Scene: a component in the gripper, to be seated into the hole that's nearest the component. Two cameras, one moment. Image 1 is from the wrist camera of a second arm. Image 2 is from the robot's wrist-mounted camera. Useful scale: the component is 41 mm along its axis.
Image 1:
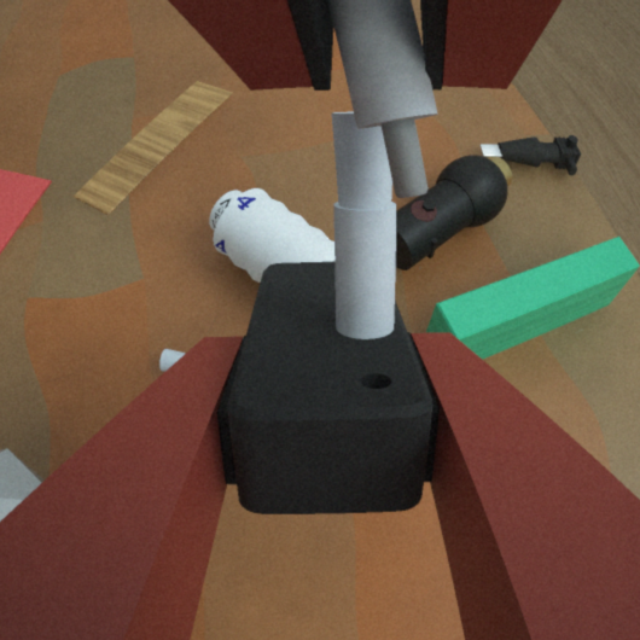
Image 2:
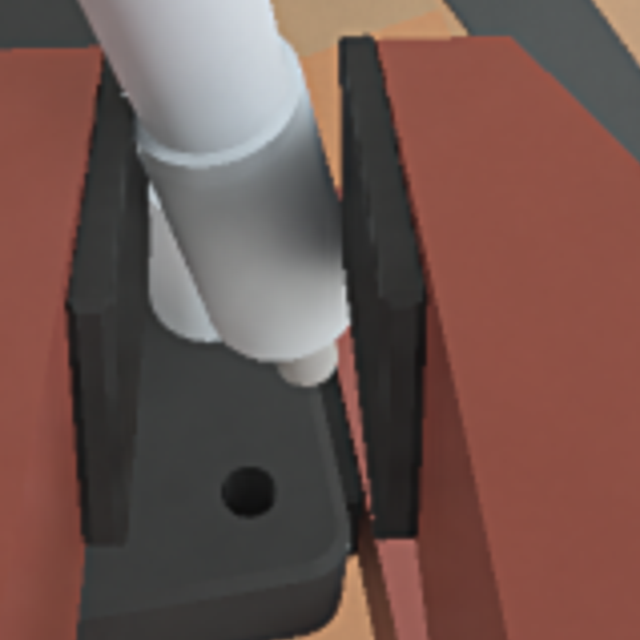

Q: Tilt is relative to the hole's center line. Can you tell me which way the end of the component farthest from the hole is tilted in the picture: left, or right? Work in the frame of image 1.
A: Left
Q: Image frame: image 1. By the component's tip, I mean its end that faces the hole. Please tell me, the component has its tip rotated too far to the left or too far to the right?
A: Too far to the right.
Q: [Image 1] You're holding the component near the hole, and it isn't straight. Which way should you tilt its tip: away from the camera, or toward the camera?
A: away
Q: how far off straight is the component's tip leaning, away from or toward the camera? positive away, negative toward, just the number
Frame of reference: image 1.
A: -5°
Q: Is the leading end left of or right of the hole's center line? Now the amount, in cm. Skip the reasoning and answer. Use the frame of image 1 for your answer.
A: right, 0.37 cm
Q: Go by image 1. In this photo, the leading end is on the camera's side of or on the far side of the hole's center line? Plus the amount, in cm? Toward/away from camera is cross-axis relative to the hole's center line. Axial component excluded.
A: camera's side, 0.05 cm
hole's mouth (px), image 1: (376, 380)
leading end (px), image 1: (412, 195)
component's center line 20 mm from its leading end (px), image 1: (374, 20)
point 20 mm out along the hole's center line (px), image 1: (378, 225)
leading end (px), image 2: (308, 362)
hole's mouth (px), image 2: (249, 492)
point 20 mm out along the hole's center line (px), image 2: (247, 381)
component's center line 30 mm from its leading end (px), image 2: (199, 58)
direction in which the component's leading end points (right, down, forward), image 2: [0.27, 0.63, 0.73]
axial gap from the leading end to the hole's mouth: 2.37 cm
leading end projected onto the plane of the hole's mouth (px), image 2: (301, 496)
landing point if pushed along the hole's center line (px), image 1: (405, 384)
